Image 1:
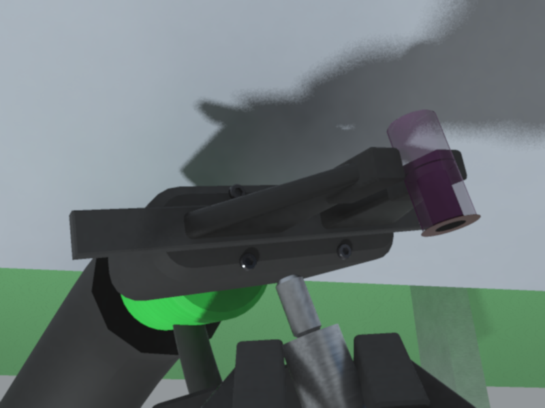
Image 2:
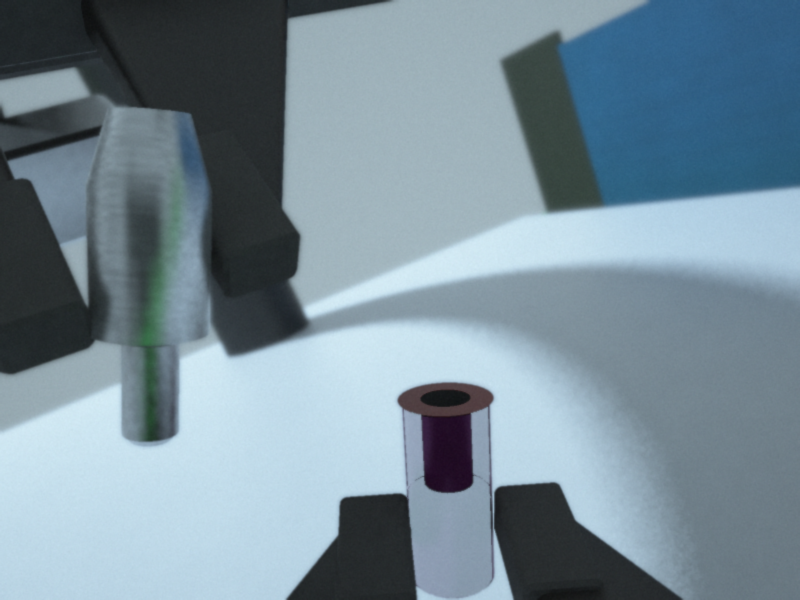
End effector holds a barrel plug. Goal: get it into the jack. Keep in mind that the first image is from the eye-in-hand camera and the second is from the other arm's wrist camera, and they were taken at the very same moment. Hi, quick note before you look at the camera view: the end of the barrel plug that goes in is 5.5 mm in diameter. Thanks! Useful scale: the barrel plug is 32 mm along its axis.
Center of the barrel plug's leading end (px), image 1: (287, 278)
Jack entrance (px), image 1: (450, 225)
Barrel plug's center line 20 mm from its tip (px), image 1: (328, 384)
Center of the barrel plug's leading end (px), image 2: (150, 439)
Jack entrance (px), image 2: (445, 398)
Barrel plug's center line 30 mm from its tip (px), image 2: (150, 132)
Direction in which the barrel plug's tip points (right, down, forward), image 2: [-0.06, 0.98, 0.17]
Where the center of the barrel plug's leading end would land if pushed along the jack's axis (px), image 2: (154, 467)
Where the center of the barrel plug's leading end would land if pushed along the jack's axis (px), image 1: (283, 263)

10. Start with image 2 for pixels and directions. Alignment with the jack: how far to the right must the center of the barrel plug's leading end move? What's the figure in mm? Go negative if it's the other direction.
32.3

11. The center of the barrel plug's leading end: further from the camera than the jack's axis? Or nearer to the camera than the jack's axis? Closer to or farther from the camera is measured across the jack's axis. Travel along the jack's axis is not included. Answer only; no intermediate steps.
Nearer

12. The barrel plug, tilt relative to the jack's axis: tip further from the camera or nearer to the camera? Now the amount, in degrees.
Nearer, 1.5°

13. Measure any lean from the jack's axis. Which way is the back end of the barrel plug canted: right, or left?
It's canted right.

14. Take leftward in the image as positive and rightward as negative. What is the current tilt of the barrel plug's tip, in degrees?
6.7°

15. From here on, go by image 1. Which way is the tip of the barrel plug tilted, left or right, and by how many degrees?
Left, 6.3 degrees

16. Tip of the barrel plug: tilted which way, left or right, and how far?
6.3° to the left
